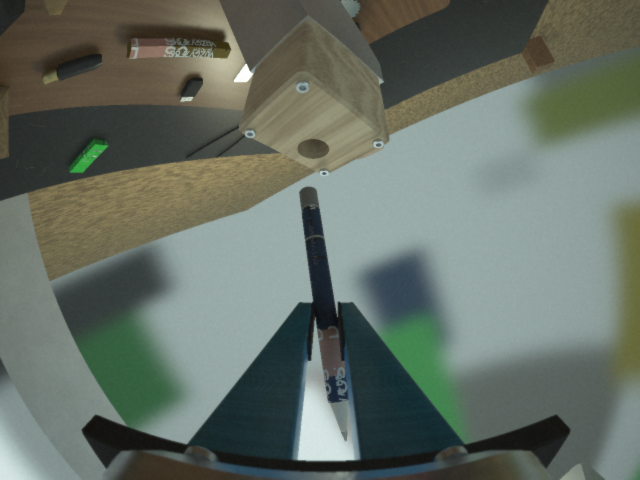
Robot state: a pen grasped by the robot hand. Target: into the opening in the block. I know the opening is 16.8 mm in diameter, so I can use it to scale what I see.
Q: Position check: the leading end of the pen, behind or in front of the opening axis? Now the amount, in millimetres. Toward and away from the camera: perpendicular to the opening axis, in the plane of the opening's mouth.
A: 4 mm behind

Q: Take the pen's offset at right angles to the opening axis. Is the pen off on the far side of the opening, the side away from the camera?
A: Yes

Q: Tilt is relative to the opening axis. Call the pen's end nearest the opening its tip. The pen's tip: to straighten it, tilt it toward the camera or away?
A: Toward, by 6°.

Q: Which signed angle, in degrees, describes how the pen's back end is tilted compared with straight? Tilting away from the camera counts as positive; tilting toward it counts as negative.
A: -6°
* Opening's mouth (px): (313, 149)
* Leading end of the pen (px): (307, 190)
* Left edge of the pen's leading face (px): (300, 191)
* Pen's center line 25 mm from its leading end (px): (314, 235)
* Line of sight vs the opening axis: 51°
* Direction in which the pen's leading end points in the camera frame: [-0.15, -0.90, 0.42]
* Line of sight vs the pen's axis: 54°
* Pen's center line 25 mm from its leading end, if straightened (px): (306, 237)
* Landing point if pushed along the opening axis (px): (309, 154)
